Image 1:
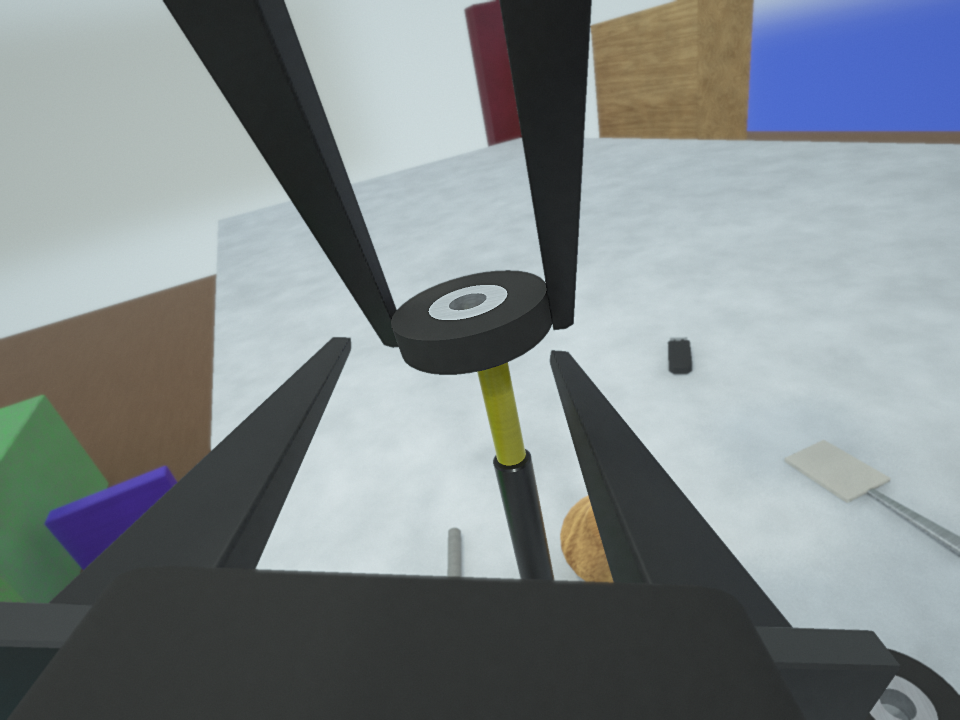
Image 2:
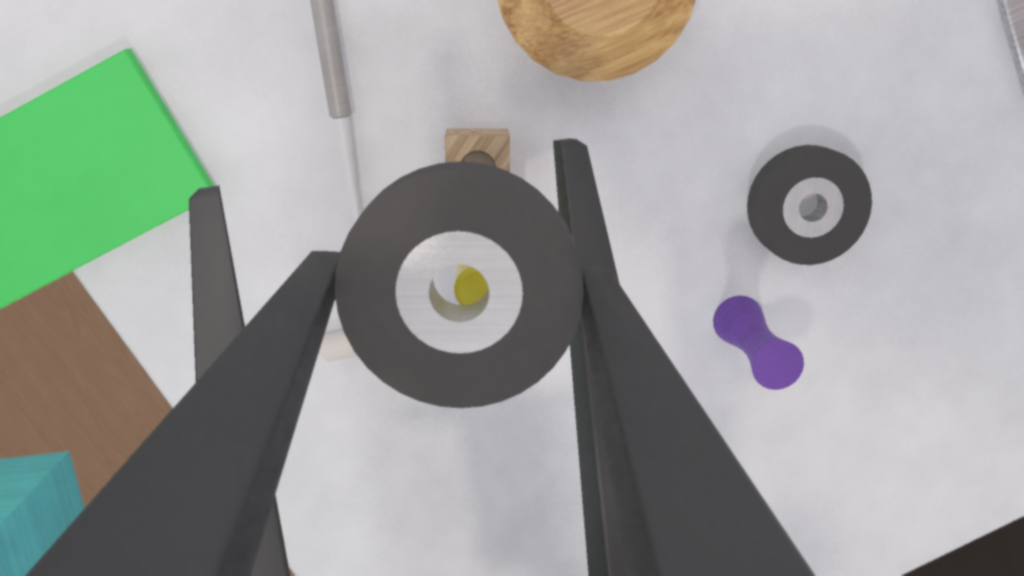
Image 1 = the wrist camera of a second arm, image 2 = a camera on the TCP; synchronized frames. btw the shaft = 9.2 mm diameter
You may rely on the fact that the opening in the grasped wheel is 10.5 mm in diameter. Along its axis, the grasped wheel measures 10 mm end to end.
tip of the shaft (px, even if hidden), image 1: (486, 340)
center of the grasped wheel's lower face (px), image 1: (476, 334)
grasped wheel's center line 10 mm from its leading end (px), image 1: (467, 302)
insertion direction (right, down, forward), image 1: [0.19, 0.86, 0.48]
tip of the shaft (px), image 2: (478, 290)
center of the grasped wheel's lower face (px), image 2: (462, 277)
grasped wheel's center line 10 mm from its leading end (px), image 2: (459, 292)
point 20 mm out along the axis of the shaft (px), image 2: (478, 324)
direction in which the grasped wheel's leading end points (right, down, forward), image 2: [0.00, -0.28, 0.96]
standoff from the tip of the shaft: 1 mm
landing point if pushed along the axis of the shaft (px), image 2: (462, 276)
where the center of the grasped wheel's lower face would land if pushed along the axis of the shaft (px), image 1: (477, 337)

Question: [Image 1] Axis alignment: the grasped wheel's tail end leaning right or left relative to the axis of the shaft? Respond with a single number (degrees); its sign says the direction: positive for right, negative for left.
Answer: -2

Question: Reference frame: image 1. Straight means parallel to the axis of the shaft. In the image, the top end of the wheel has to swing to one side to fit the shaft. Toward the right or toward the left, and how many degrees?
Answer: Toward the right, 2°

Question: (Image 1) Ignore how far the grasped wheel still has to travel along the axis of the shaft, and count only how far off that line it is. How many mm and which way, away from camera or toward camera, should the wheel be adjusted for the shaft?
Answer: 3 mm toward the camera.

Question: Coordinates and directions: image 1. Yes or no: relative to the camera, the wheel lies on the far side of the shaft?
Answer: Yes
